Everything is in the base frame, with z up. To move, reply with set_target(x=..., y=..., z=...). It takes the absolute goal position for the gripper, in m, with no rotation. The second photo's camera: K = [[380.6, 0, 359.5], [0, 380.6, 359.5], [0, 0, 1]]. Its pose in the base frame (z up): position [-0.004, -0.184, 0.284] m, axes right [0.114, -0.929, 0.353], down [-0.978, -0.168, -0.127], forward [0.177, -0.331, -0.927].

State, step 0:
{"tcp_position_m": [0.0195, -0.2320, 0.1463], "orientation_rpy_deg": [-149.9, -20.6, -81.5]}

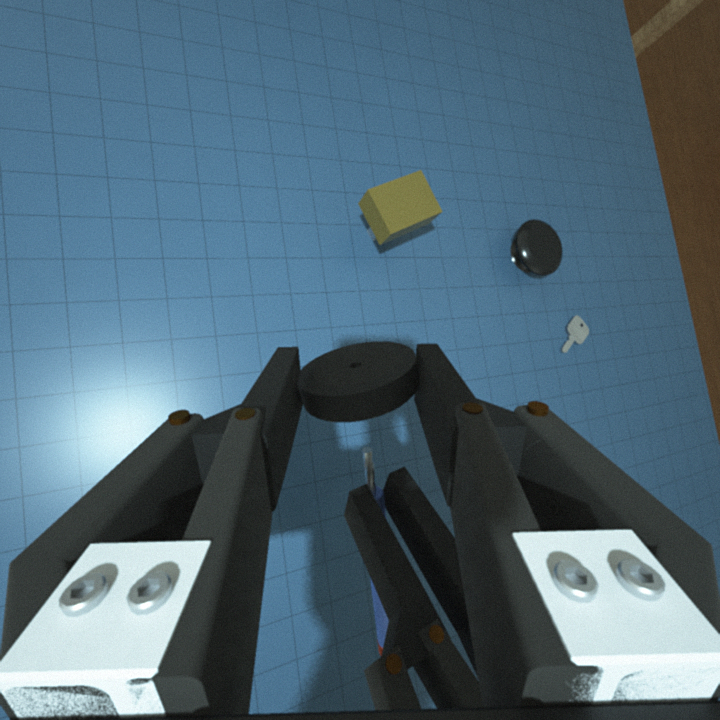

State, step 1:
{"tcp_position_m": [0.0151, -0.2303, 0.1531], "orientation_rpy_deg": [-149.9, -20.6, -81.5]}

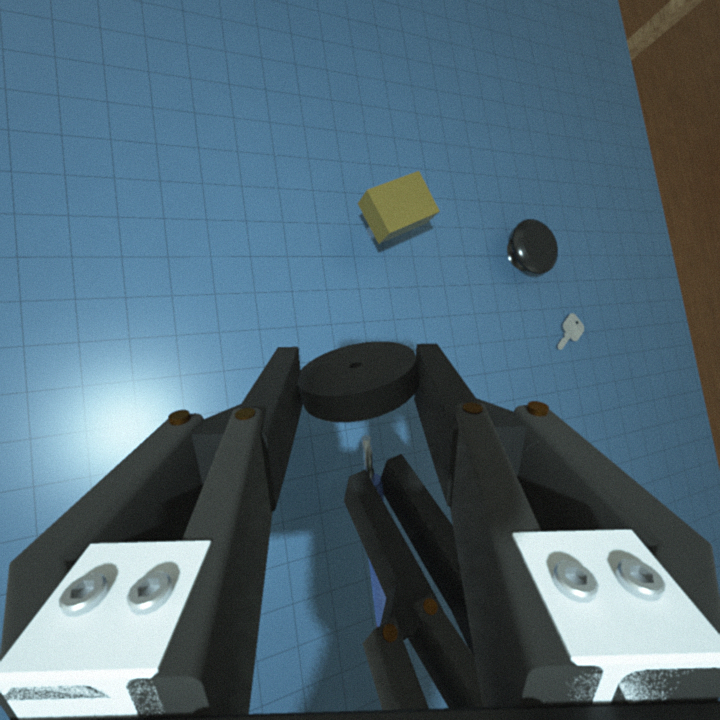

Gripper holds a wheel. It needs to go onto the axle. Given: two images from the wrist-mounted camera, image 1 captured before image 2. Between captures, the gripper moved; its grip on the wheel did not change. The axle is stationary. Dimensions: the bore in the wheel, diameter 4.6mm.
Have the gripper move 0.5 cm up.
set_target(x=0.0151, y=-0.2303, z=0.1581)
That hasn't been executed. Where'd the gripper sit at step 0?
[0.0195, -0.2320, 0.1463]
